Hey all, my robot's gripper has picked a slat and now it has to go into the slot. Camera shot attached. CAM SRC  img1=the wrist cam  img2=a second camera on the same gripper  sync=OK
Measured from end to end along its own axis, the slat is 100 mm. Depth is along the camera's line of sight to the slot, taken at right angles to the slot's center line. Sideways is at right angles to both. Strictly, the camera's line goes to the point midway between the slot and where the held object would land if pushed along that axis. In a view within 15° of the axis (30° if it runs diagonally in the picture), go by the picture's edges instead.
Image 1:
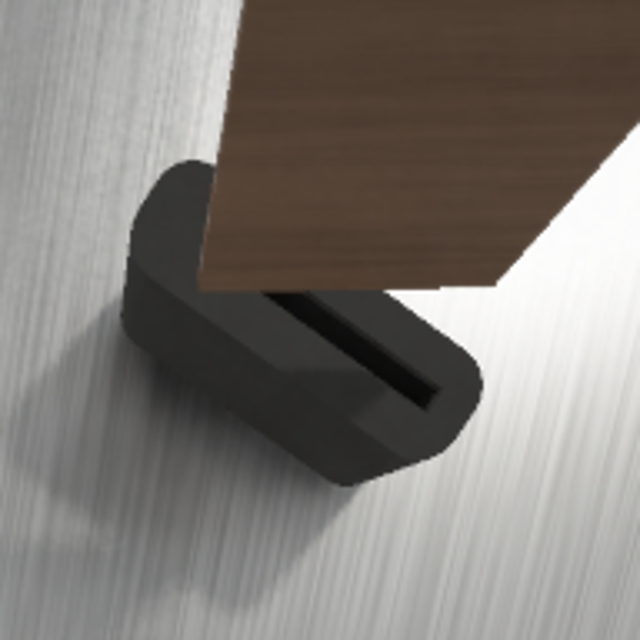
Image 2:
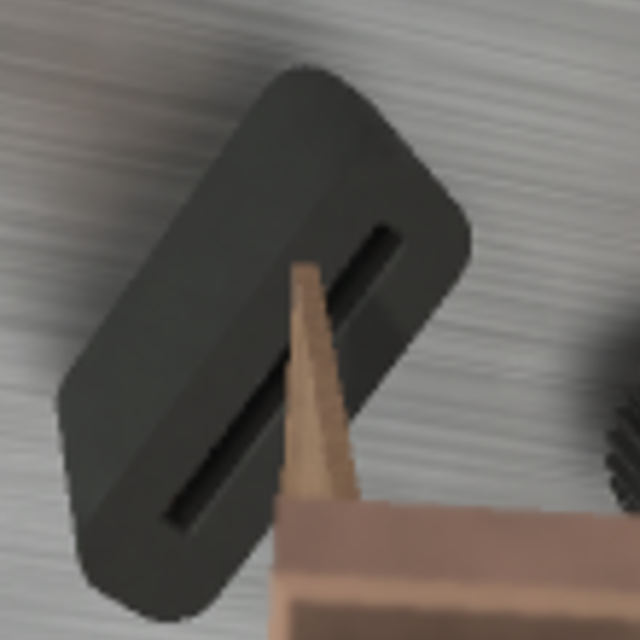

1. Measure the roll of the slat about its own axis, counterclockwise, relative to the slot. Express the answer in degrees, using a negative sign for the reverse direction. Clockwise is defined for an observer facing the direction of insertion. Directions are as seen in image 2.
34

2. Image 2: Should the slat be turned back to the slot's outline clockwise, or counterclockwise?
clockwise

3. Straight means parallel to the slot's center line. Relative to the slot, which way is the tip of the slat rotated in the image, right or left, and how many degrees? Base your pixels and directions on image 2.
Right, 6 degrees

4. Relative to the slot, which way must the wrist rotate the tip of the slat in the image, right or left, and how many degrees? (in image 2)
Left, 6 degrees

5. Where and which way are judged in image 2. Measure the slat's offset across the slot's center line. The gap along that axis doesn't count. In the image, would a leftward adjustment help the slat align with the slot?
No

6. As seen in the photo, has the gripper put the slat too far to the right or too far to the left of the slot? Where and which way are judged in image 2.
It has put it too far to the left.

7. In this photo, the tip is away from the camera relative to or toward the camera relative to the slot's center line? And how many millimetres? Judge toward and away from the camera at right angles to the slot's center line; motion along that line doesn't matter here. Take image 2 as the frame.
Away, 0.3 mm
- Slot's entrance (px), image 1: x=323, y=321
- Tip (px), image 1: x=344, y=282
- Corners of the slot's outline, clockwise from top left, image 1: x=219, y=231, x=438, y=390, x=425, y=410, x=206, y=251
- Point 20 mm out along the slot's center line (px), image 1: x=358, y=283
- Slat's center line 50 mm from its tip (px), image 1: x=469, y=41
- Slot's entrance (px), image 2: x=281, y=383
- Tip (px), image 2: x=295, y=451
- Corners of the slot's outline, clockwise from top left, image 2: x=381, y=223, x=405, y=241, x=188, y=533, x=163, y=519
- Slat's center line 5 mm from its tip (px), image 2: x=298, y=473
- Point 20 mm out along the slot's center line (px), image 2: x=314, y=459
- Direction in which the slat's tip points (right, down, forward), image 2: [-0.07, -0.53, 0.84]
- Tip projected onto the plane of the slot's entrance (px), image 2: x=270, y=391
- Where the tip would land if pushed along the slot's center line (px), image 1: x=318, y=313

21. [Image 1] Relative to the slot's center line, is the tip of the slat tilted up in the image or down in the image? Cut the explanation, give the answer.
Down

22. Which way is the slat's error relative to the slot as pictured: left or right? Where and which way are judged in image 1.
Left

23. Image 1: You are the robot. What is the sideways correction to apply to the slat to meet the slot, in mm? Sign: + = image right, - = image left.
+0.8 mm

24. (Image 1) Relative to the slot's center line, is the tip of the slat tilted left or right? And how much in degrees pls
Right, 2°
